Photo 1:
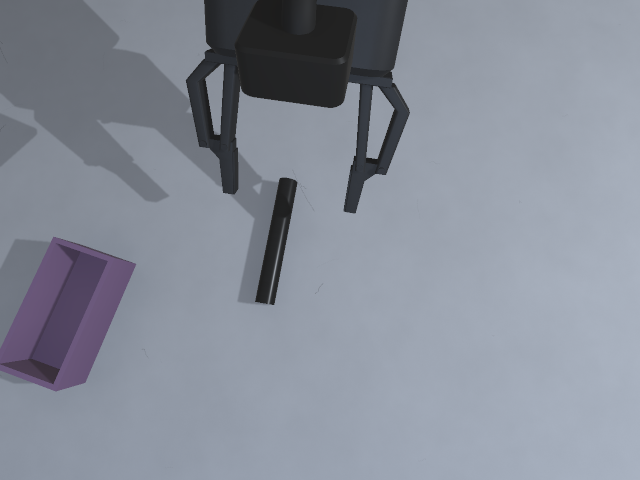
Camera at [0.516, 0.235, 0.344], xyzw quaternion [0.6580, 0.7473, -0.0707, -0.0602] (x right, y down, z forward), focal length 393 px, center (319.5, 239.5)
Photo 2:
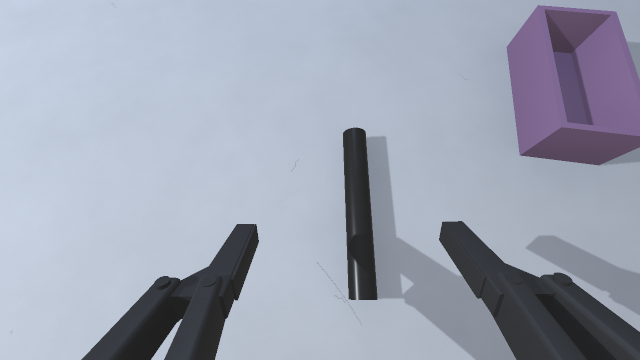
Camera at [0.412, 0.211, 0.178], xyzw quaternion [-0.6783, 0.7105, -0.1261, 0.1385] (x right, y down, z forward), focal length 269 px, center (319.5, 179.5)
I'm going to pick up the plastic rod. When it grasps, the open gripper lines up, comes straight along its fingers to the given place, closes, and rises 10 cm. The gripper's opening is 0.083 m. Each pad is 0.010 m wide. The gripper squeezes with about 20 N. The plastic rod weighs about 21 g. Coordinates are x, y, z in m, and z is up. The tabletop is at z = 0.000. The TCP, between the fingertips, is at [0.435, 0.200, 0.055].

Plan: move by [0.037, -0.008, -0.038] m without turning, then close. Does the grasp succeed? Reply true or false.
false
